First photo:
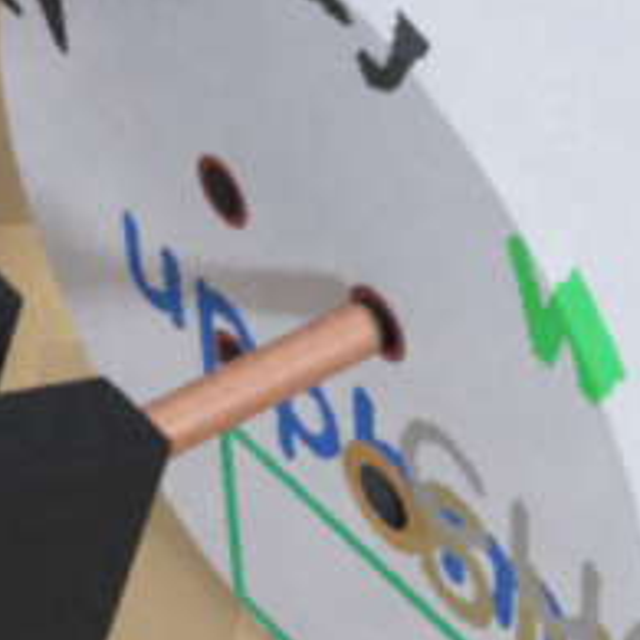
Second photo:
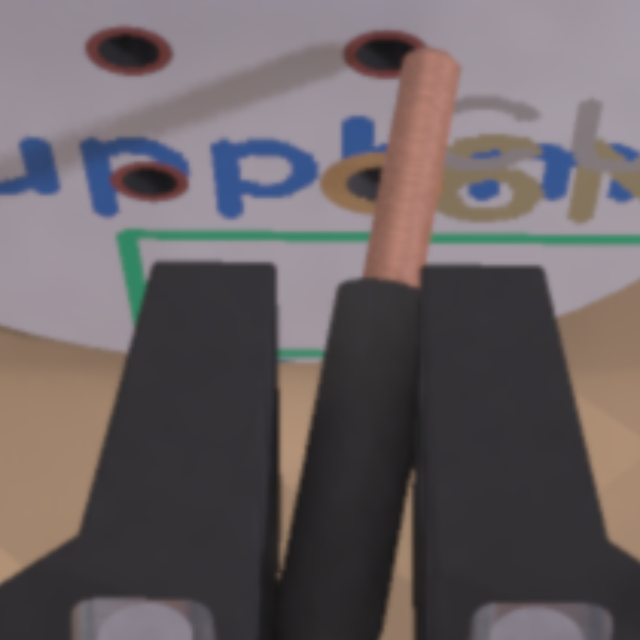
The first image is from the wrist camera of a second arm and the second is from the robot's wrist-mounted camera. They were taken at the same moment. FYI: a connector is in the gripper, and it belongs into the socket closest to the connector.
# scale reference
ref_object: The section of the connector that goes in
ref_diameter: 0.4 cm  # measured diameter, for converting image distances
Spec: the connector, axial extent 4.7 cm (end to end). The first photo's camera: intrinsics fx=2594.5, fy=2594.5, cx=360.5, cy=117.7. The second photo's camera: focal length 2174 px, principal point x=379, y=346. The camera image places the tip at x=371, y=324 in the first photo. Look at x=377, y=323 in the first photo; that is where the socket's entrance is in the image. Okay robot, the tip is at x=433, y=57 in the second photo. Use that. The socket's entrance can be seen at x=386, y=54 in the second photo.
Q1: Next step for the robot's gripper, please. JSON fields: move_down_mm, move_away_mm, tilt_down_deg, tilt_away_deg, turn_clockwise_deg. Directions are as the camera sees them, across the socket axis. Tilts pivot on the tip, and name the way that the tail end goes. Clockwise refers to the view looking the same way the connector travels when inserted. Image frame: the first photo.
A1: {"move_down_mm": 0.2, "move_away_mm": 5.3, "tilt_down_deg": 4, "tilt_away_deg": -11, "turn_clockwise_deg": 0}
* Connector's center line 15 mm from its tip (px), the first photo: x=174, y=423
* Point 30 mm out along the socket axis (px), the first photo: x=17, y=536
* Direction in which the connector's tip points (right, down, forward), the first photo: [0.86, -0.41, 0.29]
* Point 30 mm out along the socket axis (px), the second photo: x=384, y=443
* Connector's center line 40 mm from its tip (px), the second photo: x=327, y=623
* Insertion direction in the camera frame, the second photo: [0.01, -0.90, 0.44]
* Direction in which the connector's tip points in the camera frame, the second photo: [0.17, -0.93, 0.33]
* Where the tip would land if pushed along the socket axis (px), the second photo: x=433, y=20
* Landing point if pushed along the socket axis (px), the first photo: x=405, y=303
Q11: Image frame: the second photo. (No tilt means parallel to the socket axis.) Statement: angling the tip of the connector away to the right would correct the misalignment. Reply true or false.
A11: false
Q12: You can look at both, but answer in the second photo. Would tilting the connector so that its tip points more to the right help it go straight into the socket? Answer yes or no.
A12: no
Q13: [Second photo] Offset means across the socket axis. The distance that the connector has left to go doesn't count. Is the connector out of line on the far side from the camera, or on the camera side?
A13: On the camera side, 4.2 mm.
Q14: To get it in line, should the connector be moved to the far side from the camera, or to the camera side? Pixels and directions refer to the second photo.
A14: To the far side from the camera, 4.2 mm.
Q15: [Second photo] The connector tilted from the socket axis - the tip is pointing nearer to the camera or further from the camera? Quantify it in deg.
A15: Nearer, 6°
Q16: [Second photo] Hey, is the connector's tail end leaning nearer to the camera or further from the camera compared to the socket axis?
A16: Further
